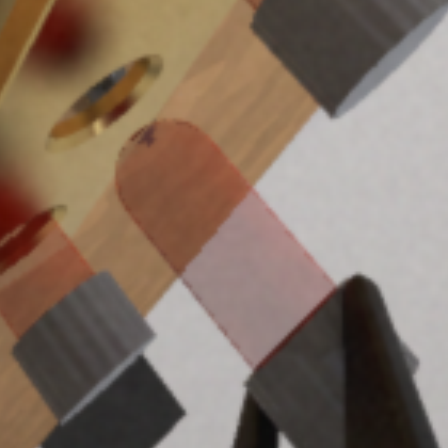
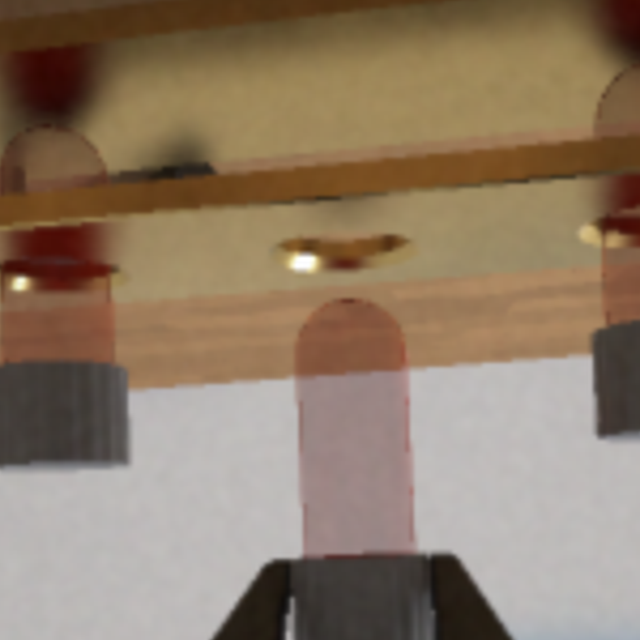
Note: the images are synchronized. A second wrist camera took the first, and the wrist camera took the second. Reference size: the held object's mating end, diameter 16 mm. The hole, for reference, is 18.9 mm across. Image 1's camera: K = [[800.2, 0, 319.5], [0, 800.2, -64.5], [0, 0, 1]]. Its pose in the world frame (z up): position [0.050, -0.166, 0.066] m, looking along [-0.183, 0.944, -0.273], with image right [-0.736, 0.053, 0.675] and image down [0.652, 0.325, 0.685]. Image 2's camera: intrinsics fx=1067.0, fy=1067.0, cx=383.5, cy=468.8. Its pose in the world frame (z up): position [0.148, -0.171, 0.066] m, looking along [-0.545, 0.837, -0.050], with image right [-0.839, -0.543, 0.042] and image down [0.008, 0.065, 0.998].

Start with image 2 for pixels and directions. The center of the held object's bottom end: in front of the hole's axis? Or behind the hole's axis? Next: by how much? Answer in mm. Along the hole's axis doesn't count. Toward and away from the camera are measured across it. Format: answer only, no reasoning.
behind, 0.5 mm
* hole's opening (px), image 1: (107, 103)
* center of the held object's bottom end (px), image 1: (136, 134)
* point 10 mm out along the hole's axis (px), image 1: (146, 152)
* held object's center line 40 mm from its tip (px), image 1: (312, 347)
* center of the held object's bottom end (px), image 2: (348, 300)
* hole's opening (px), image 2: (344, 252)
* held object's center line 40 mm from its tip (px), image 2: (361, 578)
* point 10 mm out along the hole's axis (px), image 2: (347, 321)
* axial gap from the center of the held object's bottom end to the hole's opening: 6.8 mm
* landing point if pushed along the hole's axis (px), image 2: (346, 253)
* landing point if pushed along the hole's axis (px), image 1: (110, 101)
